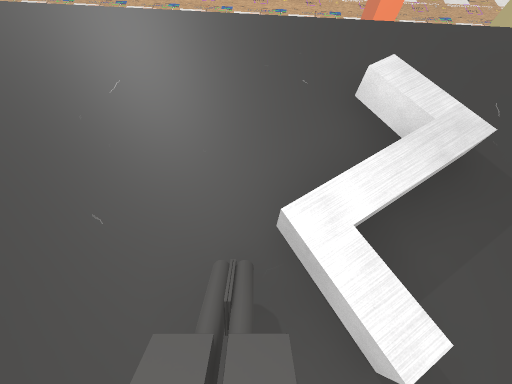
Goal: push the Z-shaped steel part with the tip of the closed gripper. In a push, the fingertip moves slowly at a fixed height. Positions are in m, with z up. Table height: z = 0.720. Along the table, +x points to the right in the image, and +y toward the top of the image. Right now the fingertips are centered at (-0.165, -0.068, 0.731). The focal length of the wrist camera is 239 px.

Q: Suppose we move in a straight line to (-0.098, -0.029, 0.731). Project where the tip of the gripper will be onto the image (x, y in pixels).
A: (351, 204)

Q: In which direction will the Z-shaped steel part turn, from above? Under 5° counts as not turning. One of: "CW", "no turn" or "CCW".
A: no turn
